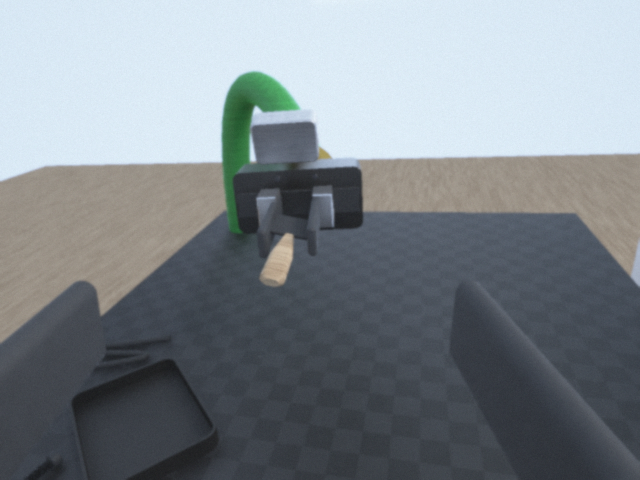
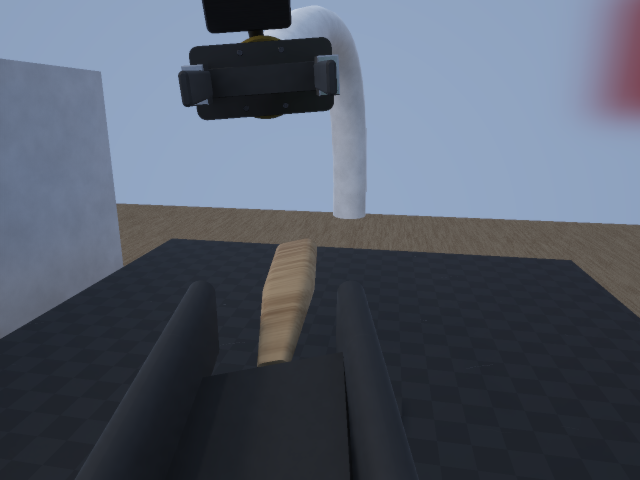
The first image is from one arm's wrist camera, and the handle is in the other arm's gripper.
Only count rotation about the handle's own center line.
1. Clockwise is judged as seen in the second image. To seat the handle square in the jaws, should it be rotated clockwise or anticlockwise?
clockwise
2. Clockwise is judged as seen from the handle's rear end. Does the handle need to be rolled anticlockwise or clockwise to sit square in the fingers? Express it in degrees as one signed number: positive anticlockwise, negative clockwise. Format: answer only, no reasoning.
-13
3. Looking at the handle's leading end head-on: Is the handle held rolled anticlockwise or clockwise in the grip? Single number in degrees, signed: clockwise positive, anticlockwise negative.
13
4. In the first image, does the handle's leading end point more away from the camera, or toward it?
toward
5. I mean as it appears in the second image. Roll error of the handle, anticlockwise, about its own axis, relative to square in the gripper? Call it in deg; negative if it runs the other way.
13
